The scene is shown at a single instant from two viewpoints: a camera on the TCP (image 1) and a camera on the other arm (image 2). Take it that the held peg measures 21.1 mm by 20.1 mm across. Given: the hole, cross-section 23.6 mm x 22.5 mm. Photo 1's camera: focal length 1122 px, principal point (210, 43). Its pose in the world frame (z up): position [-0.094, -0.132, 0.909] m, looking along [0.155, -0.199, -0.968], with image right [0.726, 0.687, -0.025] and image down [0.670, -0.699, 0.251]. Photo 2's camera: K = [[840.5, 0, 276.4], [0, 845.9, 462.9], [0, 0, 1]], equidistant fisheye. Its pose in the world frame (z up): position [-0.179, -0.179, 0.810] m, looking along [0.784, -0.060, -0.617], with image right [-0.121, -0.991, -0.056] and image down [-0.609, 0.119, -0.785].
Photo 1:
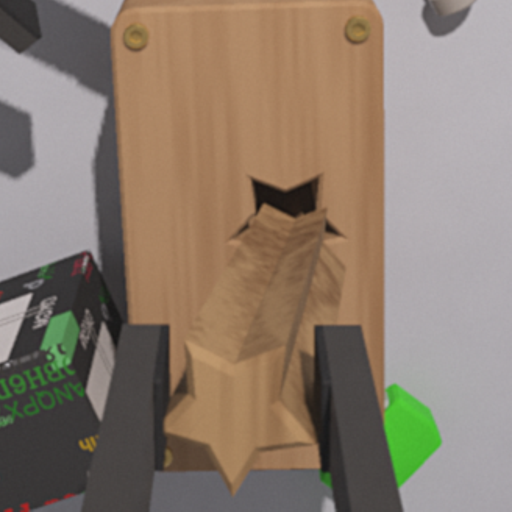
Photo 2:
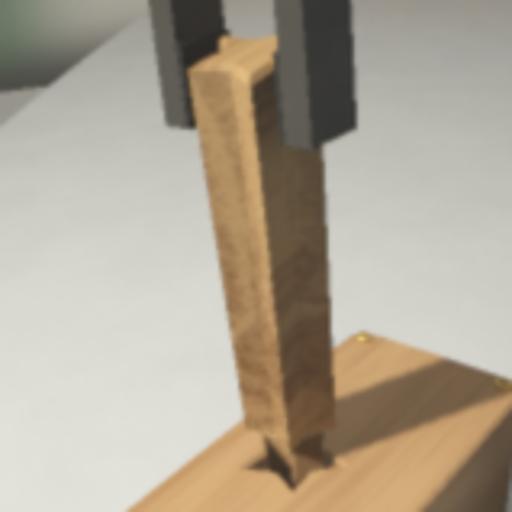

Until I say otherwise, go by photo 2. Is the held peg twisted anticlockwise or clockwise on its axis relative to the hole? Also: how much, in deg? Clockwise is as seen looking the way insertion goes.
2 degrees clockwise
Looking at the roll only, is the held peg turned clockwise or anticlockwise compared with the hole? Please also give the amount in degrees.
2 degrees clockwise
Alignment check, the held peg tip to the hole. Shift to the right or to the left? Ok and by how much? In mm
0.2 mm right
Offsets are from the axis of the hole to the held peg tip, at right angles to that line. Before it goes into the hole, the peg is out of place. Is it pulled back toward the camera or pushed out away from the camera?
Pushed out
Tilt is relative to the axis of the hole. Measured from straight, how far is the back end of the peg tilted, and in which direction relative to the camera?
14°, toward the camera
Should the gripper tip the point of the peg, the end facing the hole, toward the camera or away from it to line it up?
Toward the camera
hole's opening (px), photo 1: (286, 223)
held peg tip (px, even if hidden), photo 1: (295, 247)
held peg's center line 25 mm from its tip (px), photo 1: (283, 278)
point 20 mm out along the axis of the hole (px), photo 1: (290, 264)
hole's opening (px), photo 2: (294, 455)
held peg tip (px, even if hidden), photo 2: (291, 420)
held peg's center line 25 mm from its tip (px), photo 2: (283, 344)
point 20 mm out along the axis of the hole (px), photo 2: (290, 385)
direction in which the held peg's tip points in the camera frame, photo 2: [0.08, 0.61, 0.79]
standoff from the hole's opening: 8.7 mm
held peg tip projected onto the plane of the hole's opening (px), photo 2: (293, 450)
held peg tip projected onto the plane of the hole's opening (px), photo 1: (293, 229)
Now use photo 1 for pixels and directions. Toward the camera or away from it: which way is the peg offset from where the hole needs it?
Away
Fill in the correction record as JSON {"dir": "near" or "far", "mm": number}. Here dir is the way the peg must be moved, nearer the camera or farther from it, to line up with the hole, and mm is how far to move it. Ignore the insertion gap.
{"dir": "near", "mm": 1.7}
